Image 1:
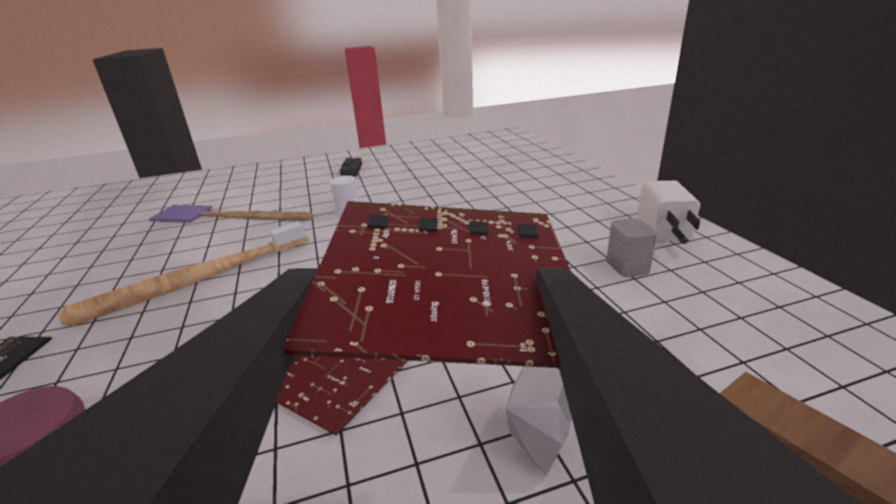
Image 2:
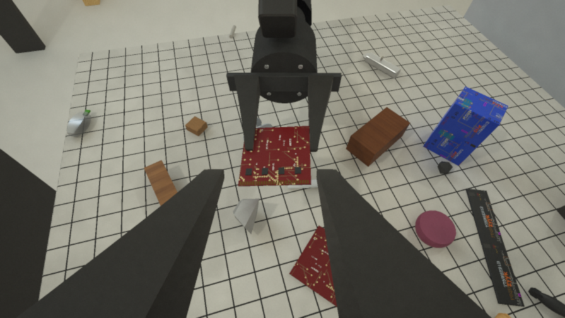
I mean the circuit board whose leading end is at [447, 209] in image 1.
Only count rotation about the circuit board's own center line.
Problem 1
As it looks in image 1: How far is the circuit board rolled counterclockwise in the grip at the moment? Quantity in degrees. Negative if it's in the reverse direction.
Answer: -4

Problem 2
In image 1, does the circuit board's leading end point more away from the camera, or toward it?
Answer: away
